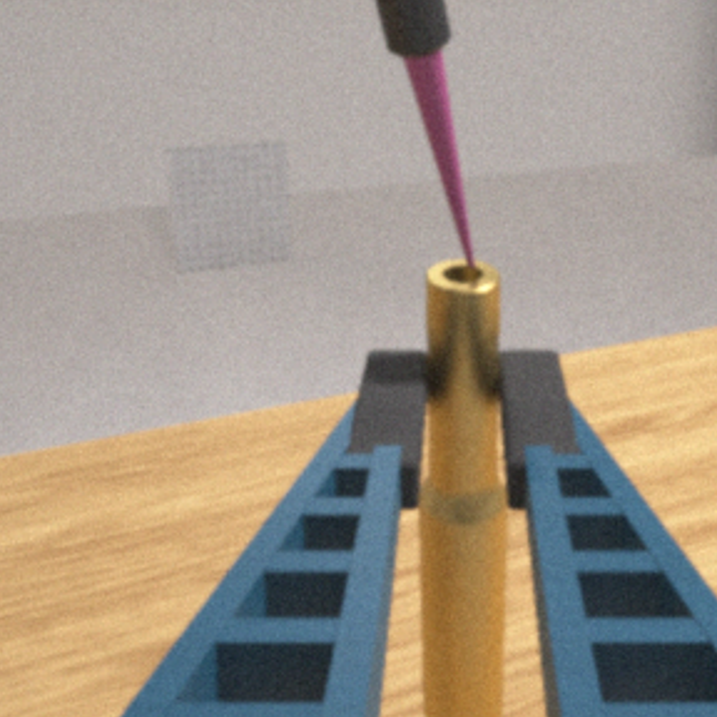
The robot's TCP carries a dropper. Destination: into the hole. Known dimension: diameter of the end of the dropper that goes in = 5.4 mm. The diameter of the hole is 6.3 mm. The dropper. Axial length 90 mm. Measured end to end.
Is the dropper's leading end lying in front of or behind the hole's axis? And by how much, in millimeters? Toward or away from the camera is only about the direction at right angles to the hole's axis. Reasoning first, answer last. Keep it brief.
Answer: Tip at [471, 266], hole at [463, 274]
Gap along the axis ≈ 0.3 mm
Pushed straight in, it lands at [471, 267]
Its miss has a component of 6.4 px away from the viewer
Scale that way ≈ 2.87 px/mm
Offset = 6.4 / 2.87 = 2.2 mm
Answer: behind, 2.2 mm

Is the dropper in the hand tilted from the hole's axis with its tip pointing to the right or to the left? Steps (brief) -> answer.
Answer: Tip at [471, 266]
30 mm back along its center line: [429, 83]
If it were straight, that would be at [472, 67]
The difference has a component of 42.6 px to the left
At about 7.39 px/mm, that's 42.6 / 7.39 = 5.8 mm
Its tail end leans asin(5.8 / 30) = 11° that way, so its tip points to the right
Answer: right

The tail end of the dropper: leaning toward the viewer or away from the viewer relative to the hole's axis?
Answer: toward
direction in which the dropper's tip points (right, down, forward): [0.19, 0.80, 0.56]
